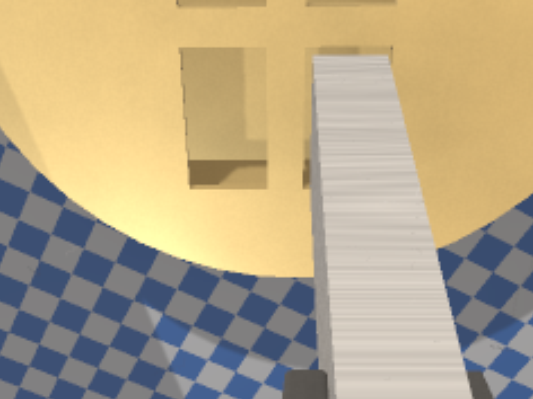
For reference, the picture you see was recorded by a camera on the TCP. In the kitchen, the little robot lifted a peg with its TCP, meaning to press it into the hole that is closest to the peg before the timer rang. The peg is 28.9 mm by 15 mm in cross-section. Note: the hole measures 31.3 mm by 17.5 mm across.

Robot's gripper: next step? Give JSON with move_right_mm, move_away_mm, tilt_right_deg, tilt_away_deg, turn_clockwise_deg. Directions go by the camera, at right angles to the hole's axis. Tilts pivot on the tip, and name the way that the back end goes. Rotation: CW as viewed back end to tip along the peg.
{"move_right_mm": -0.3, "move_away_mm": -0.2, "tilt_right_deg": 0, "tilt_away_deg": 0, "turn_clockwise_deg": 0}
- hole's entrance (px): (345, 121)
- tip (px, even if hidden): (346, 122)
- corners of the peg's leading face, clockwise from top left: (316, 57), (383, 57), (374, 181), (313, 182)
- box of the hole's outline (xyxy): [302, 46, 392, 188]
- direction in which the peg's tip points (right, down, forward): [0.02, -0.64, 0.77]
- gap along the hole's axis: 0.02 cm
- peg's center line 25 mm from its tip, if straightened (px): (353, 176)
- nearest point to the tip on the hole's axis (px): (345, 121)
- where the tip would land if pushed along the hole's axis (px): (346, 122)
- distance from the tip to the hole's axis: 0.04 cm
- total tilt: 0 degrees
